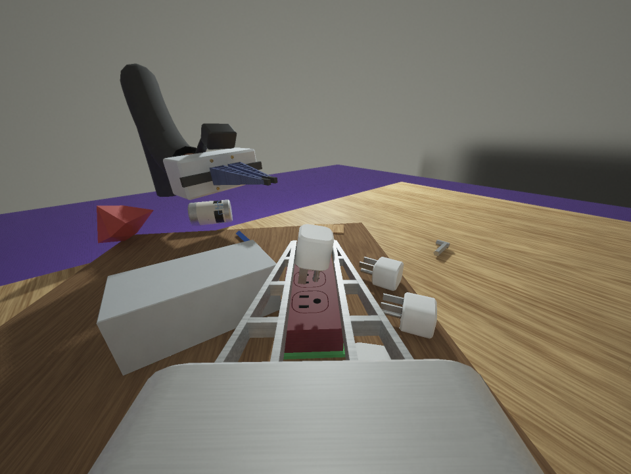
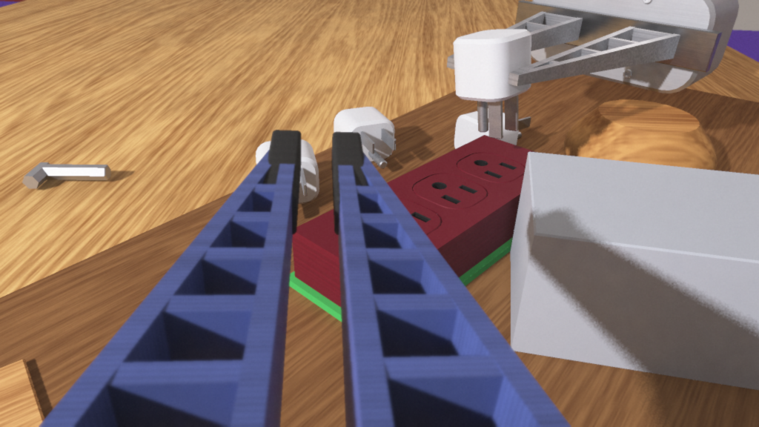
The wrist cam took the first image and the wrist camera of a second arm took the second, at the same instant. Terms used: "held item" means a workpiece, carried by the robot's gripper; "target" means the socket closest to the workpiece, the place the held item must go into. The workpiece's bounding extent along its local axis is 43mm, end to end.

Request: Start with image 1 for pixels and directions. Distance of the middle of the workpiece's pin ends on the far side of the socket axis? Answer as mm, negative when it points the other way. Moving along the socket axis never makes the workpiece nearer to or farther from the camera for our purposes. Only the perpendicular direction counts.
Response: 3.6

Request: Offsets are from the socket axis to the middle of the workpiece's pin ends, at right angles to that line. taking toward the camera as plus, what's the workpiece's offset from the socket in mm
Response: -3.6 mm

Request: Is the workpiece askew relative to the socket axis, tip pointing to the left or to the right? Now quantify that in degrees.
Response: Left, 10°

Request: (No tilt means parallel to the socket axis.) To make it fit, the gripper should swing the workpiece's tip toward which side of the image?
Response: Right

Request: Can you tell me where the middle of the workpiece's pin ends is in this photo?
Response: (308, 279)

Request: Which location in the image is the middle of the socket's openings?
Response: (310, 301)

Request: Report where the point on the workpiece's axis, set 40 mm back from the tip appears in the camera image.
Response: (316, 235)

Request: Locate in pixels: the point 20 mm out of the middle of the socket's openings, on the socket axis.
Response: (309, 281)

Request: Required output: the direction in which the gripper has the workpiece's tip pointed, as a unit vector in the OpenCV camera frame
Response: [-0.16, 0.90, 0.40]

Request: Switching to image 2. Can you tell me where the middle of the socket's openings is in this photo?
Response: (491, 166)

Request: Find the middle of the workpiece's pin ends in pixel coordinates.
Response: (494, 132)

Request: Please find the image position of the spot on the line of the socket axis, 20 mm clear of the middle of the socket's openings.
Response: (496, 127)

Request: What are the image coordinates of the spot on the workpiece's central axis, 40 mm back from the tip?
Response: (492, 41)

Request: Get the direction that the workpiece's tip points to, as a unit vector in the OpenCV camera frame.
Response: [0.11, 0.91, 0.41]

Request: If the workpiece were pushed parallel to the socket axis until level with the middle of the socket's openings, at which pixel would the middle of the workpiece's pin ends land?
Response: (489, 169)

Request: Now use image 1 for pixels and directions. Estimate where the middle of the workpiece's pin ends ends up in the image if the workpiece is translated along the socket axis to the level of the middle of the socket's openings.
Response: (308, 298)

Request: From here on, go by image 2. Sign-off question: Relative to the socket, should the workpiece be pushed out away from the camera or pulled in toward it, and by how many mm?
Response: Out away from the camera, 3.7 mm

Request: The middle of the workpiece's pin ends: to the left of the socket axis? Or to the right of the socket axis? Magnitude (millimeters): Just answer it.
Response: Left, 0.8 mm

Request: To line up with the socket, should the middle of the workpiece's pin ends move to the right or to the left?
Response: Right
